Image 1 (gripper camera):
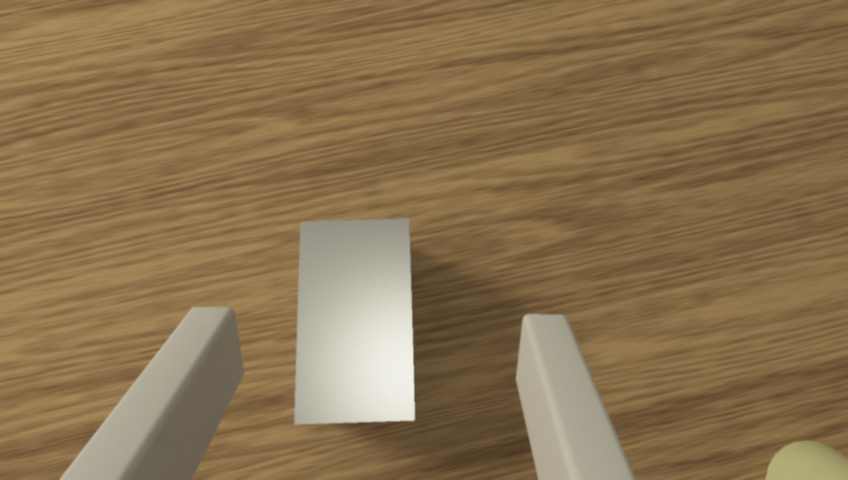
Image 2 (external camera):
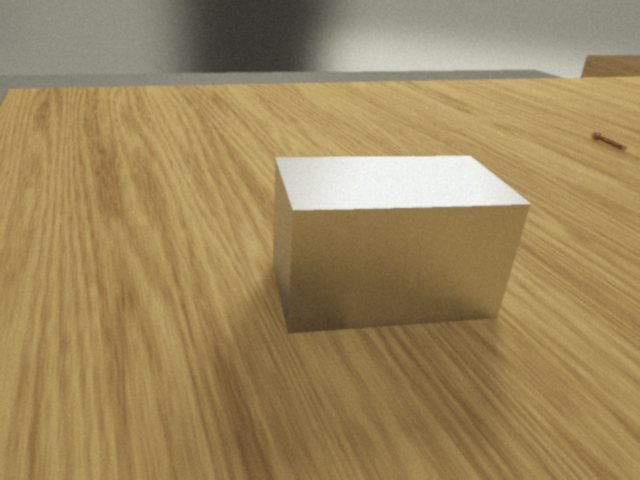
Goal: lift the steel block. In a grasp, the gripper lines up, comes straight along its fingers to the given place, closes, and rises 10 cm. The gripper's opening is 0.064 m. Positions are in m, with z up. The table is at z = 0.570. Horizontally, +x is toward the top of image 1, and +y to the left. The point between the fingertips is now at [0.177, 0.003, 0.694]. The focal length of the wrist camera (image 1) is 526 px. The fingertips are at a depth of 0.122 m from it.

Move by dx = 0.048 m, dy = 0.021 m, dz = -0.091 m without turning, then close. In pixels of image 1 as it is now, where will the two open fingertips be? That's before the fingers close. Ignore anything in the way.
[274, 243] and [426, 246]

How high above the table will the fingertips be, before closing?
0.033 m

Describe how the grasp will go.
It swings in the fingers, since they grip too far from its center of mass.

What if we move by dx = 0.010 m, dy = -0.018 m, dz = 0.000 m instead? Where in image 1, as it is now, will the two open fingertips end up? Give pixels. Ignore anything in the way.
[320, 298] and [591, 304]

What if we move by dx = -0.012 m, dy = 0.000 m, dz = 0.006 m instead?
[227, 393] and [525, 400]

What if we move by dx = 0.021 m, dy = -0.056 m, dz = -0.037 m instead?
[469, 283] and [676, 287]

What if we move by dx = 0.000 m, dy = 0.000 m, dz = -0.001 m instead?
[242, 341] and [517, 347]

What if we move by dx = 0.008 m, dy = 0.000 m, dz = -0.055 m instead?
[297, 329] and [488, 334]

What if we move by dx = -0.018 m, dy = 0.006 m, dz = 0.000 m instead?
[205, 421] and [493, 427]

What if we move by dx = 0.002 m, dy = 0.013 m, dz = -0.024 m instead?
[224, 340] and [456, 345]
